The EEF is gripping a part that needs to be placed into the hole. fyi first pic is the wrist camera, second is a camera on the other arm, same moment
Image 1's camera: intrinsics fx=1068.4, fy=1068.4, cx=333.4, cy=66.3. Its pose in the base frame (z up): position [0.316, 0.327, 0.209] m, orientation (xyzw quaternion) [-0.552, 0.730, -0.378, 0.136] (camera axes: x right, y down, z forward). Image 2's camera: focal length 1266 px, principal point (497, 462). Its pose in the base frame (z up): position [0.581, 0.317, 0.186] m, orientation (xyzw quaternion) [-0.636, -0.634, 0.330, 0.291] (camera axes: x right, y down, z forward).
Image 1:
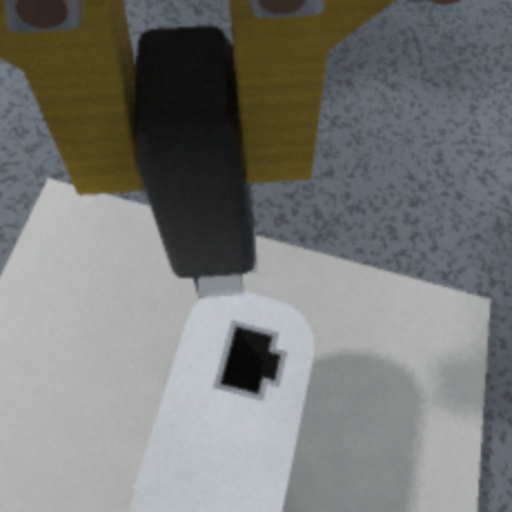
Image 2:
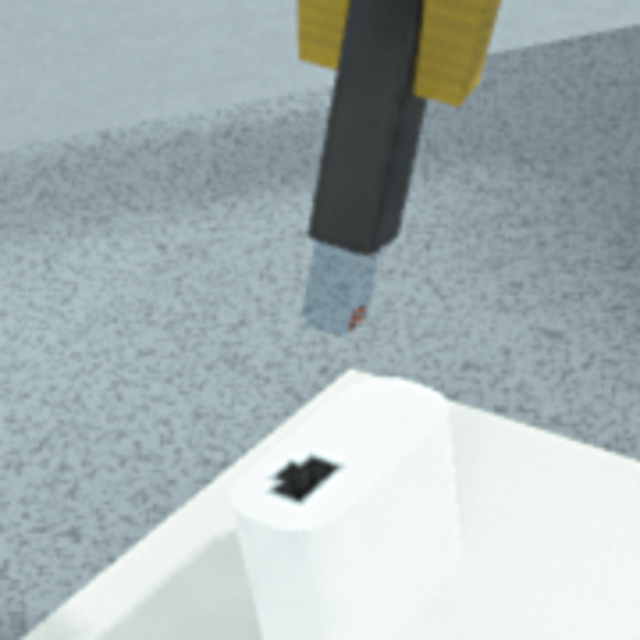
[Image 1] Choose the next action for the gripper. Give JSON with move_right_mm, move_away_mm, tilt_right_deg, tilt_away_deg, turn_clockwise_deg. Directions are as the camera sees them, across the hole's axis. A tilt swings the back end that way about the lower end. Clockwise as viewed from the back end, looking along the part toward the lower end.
{"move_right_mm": 8.6, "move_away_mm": 5.1, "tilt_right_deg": 8, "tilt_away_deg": 19, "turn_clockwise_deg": 16}
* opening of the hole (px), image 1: (246, 359)
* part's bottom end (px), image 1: (220, 259)
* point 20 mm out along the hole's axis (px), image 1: (267, 295)
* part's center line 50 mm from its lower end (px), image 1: (187, 106)
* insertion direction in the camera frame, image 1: [-0.22, 0.70, 0.68]
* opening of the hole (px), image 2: (305, 478)
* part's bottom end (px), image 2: (336, 322)
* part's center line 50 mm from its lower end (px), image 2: (396, 16)
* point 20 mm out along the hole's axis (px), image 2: (289, 389)
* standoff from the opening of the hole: 33 mm
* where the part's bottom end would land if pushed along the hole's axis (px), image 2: (360, 477)
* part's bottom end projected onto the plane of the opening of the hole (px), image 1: (191, 371)
